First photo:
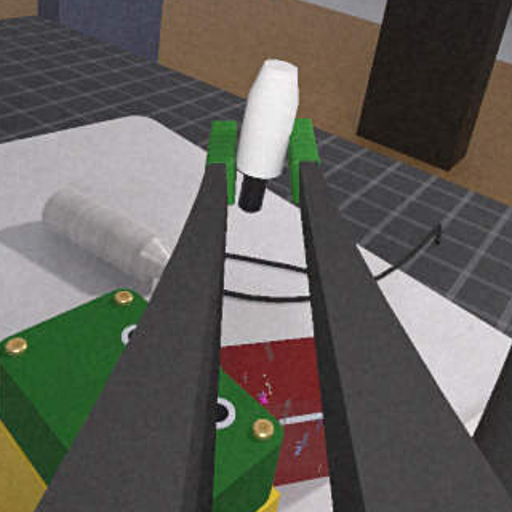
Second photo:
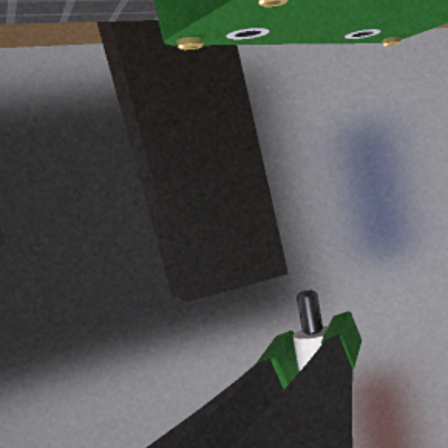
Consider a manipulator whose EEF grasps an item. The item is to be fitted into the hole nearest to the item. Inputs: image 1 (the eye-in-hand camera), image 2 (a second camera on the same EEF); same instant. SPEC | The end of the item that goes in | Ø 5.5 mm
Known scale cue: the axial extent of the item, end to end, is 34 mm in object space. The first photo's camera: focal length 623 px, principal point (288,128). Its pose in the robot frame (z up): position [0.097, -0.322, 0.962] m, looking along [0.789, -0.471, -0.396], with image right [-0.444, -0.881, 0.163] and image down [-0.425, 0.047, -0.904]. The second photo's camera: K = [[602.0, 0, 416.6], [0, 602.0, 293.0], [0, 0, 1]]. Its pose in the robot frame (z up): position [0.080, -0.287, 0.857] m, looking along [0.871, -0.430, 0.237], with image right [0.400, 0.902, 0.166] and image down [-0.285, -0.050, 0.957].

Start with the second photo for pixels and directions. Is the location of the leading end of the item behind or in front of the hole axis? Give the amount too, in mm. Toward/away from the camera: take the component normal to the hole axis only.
behind, 1 mm
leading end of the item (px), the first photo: (248,208)
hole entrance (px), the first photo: (217,412)
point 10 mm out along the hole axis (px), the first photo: (221,384)
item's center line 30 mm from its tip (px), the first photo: (276,85)
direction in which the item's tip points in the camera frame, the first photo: [-0.21, 0.90, 0.39]
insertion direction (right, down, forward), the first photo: [-0.16, 0.90, 0.40]
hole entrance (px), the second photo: (247,33)
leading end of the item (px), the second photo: (306,291)
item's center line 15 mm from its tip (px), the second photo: (315,346)
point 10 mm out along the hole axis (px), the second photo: (257,78)
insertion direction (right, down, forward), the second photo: [-0.17, -0.96, -0.24]
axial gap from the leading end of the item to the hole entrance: 63 mm
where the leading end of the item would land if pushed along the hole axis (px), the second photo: (250,34)
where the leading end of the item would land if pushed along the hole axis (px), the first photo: (216,409)
